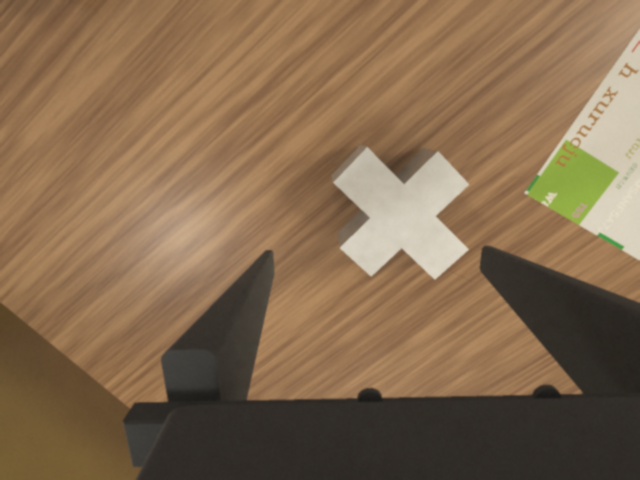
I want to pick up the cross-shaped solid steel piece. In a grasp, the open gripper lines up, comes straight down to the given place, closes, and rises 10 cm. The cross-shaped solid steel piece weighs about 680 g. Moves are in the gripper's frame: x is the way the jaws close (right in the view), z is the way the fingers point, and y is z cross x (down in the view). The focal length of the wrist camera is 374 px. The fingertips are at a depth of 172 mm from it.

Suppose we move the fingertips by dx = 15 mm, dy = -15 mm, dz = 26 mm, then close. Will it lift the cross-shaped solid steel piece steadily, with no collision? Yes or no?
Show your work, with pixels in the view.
Open fingertips: (307, 216) and (492, 213)
Their height above the table: 35 mm
Way in: clear.
Between the pads: nothing. They close 7 mm short of it.
Answer: No
